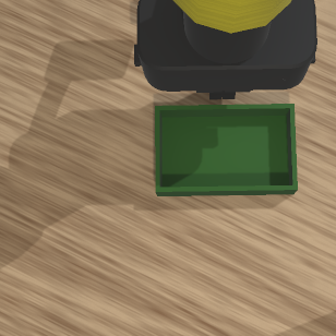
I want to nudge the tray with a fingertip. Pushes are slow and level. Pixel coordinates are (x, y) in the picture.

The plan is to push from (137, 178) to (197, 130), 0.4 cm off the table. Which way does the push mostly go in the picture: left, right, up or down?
right

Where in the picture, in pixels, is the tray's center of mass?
(225, 151)

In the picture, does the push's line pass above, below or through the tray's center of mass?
Above it

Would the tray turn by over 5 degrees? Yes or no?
Yes
